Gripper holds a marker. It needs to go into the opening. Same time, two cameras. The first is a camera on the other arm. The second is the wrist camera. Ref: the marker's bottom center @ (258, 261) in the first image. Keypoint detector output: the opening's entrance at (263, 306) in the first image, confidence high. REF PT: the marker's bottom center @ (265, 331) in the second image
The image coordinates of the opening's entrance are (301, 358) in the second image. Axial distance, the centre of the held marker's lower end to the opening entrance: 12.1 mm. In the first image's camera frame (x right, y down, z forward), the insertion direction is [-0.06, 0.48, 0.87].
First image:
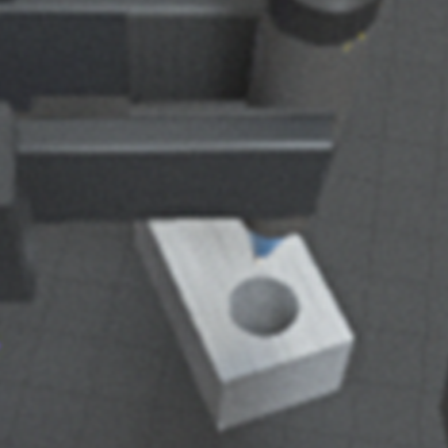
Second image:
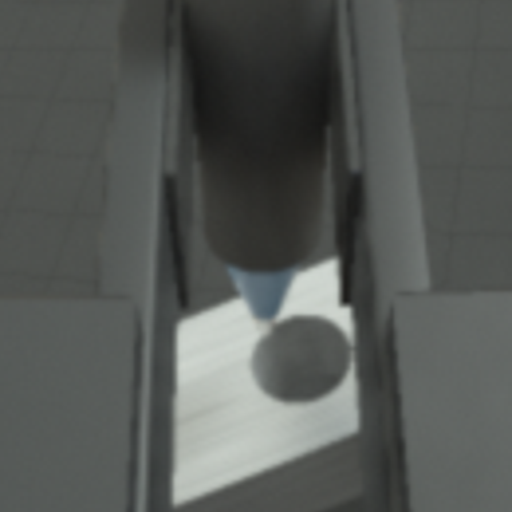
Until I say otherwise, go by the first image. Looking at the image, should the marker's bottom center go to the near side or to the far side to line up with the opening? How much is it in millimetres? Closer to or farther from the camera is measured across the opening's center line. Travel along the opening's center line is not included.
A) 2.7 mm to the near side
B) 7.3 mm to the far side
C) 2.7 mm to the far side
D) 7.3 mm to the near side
A

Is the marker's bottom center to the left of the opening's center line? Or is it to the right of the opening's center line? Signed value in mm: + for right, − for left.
-2.3

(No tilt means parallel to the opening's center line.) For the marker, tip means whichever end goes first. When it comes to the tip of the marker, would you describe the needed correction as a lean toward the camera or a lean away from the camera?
Toward

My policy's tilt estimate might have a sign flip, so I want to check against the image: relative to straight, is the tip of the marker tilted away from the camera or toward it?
The tip is tilted away from the camera.

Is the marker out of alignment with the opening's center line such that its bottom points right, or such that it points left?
Left

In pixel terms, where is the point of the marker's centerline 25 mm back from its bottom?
(272, 204)

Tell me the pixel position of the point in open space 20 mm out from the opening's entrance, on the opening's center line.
(271, 250)

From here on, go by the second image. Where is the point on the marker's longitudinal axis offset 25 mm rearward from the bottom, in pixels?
(263, 230)

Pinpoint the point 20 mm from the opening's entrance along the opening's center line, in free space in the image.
(274, 290)

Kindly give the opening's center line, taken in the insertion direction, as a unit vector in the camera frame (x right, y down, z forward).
[0.19, 0.66, 0.72]

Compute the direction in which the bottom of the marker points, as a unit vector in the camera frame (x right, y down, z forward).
[-0.01, 0.69, 0.73]

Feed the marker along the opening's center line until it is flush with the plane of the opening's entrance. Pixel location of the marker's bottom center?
(281, 370)

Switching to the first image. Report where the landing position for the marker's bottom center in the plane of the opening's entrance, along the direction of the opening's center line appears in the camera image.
(254, 294)
